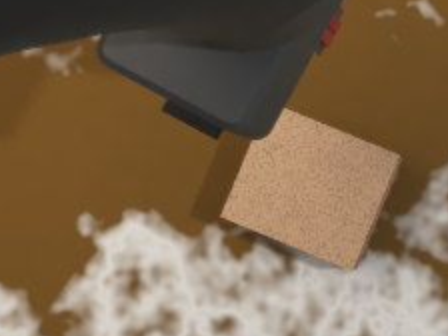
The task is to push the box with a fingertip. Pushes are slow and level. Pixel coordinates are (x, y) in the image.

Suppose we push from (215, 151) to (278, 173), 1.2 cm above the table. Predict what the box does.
It slides along with almost no turn.
